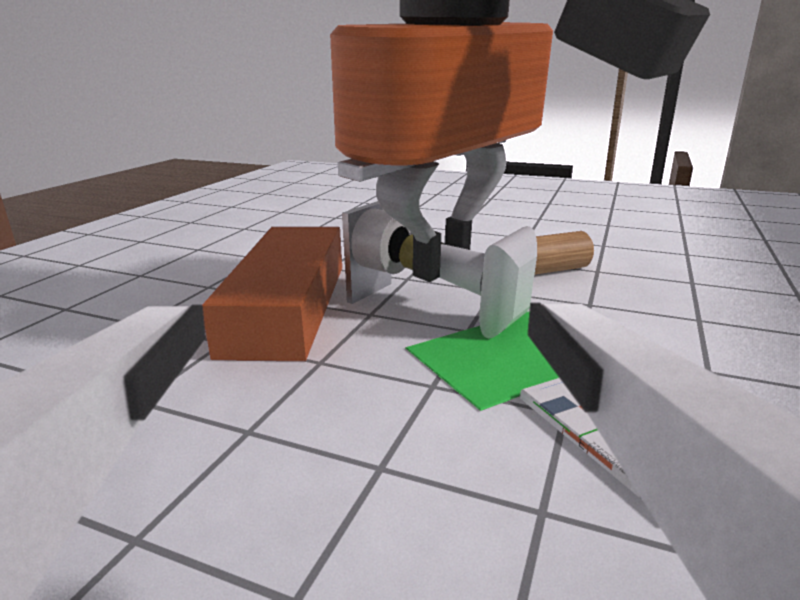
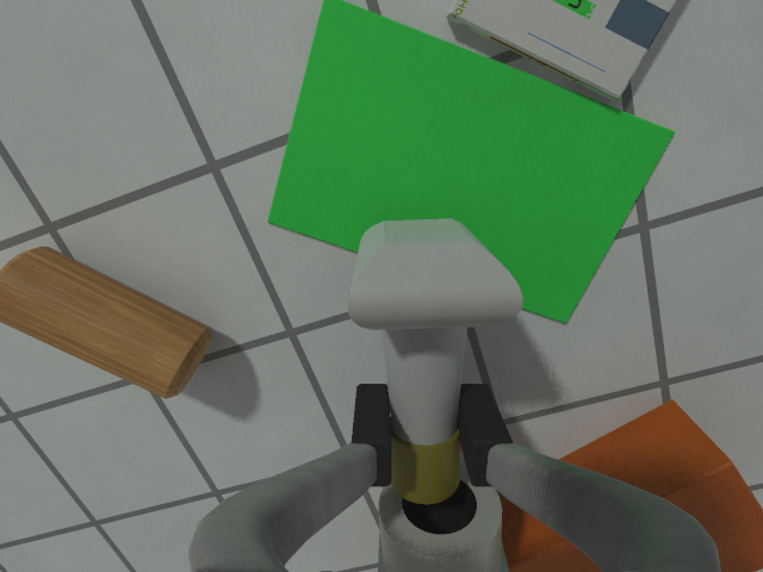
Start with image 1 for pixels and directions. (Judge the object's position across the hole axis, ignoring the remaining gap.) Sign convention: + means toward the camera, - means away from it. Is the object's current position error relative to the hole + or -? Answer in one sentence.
The error is -.
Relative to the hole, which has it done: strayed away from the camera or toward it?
away
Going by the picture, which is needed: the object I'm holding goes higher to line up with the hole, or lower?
higher
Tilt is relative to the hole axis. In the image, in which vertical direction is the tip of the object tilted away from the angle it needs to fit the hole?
Up
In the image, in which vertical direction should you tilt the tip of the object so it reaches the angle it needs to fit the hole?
Down
